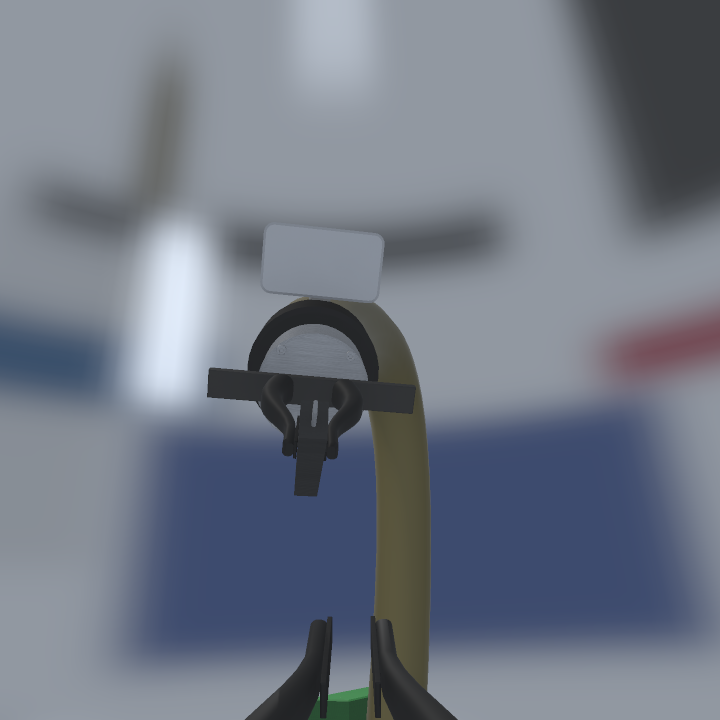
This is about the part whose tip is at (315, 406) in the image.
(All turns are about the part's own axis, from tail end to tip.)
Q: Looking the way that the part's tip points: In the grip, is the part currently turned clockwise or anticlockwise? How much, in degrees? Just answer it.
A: Clockwise, 1 degree
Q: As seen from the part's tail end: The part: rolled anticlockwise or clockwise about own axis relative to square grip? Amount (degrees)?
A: Clockwise, 1 degree
